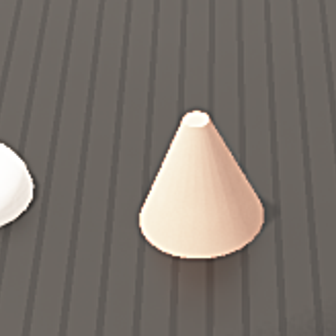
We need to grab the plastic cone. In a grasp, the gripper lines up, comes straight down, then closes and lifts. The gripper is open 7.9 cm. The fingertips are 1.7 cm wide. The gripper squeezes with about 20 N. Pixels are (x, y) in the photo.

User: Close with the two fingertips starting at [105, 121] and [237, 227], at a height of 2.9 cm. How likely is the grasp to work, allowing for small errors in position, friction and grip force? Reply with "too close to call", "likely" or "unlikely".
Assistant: too close to call
